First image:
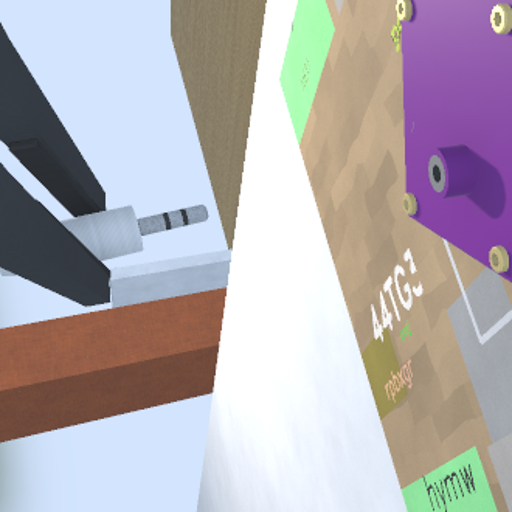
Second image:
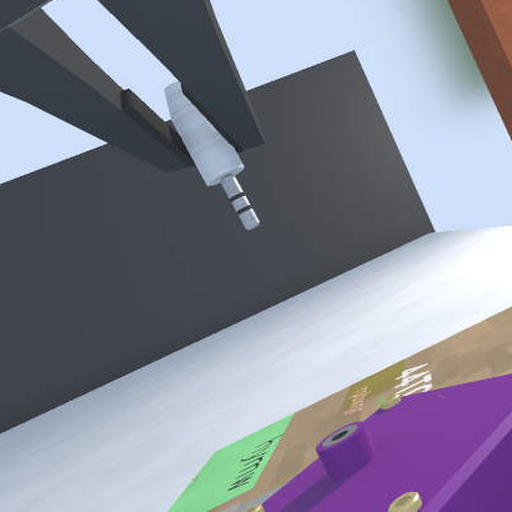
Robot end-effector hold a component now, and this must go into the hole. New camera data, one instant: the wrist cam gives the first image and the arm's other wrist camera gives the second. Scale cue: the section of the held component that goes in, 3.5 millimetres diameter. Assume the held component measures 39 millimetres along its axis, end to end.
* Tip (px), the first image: (206, 212)
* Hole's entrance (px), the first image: (436, 173)
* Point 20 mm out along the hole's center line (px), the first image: (354, 185)
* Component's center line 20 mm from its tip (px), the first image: (104, 235)
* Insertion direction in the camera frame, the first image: [0.91, -0.16, 0.39]
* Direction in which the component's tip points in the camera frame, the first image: [0.87, -0.24, 0.42]
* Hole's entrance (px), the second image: (339, 435)
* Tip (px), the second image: (254, 227)
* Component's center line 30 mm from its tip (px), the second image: (194, 118)
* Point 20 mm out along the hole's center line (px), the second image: (305, 354)
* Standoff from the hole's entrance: 5.18 cm
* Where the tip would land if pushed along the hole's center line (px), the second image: (341, 431)
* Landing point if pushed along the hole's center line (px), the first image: (433, 179)
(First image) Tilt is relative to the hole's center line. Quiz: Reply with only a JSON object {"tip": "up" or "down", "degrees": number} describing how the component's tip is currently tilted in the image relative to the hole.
{"tip": "up", "degrees": 5}
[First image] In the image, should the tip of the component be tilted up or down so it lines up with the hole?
down
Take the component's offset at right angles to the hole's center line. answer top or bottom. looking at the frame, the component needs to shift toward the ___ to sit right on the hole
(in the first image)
top
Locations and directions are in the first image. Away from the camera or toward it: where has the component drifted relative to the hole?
Away from it
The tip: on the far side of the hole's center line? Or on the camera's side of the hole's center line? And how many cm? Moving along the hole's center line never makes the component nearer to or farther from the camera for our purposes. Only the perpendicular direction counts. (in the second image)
Far side, 0.26 cm
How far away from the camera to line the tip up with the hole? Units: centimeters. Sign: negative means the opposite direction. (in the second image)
-0.26
